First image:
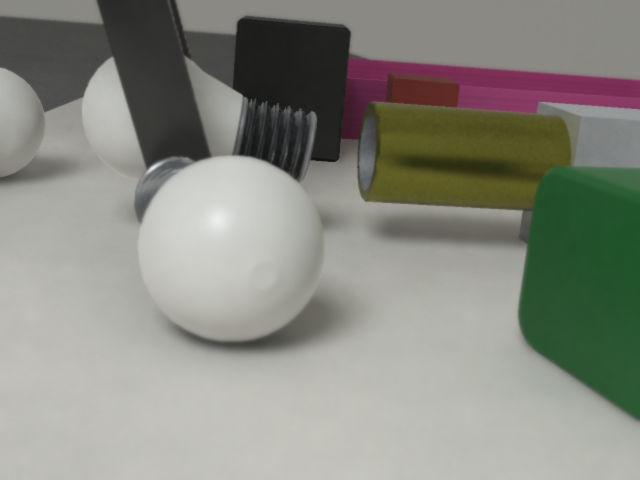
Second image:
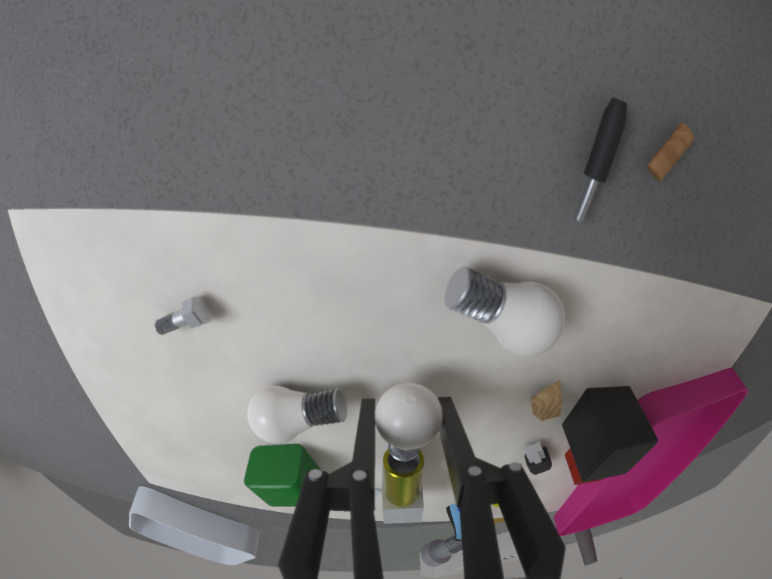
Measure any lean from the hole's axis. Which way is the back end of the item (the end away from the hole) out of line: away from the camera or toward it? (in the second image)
Toward it
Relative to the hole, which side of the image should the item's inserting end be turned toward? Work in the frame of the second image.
Right
